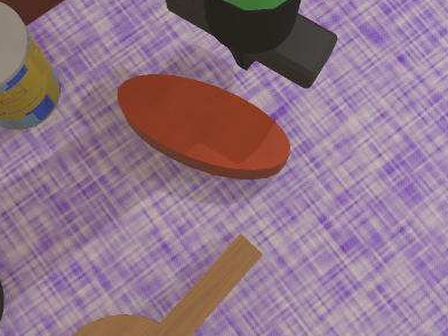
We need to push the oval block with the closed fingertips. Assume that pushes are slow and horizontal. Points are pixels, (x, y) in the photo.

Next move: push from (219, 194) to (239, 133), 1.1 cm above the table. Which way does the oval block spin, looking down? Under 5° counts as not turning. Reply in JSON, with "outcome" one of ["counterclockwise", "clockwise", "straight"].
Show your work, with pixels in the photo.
In the photo, it goes mostly up.
The center of mass is at (203, 127).
The push's line passes right of the center of mass.
Pushing up, right of the center of mass, turns it counterclockwise.
Answer: {"outcome": "counterclockwise"}
